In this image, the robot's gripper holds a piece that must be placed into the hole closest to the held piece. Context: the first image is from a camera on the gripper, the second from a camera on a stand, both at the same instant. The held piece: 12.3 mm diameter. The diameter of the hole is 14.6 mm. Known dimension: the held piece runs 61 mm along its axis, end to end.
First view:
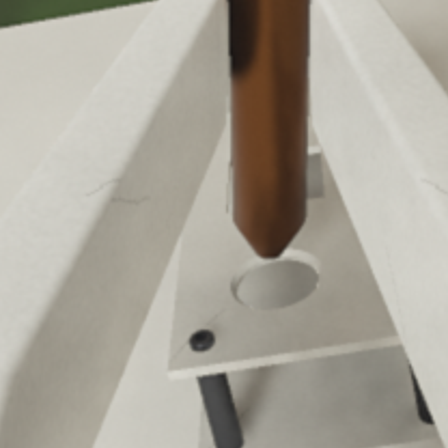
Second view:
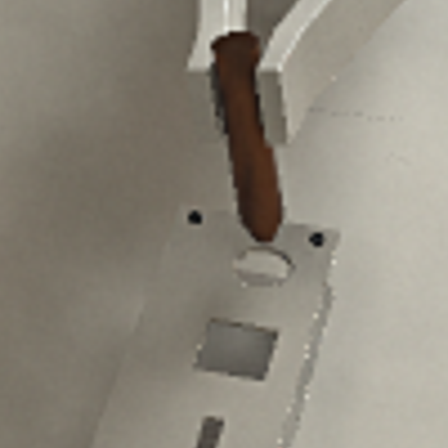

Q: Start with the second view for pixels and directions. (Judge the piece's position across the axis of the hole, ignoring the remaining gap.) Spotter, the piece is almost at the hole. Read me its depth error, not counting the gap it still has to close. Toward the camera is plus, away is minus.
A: -3 mm
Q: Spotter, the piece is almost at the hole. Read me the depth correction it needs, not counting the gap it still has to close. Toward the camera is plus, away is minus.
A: +3 mm
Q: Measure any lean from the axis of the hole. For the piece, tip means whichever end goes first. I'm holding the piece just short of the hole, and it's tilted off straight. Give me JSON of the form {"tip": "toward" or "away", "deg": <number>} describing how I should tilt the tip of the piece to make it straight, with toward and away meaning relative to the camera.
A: {"tip": "away", "deg": 7.4}
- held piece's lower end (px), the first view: (269, 249)
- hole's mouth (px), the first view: (276, 278)
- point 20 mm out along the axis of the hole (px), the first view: (254, 181)
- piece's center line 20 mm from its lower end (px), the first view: (269, 153)
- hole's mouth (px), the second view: (262, 266)
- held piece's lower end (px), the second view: (265, 239)
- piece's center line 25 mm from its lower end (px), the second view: (253, 162)
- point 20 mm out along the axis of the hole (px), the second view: (265, 212)
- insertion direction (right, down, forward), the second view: [0.01, 0.68, 0.73]
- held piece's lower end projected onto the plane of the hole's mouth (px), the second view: (264, 260)
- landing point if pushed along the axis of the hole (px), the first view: (277, 287)
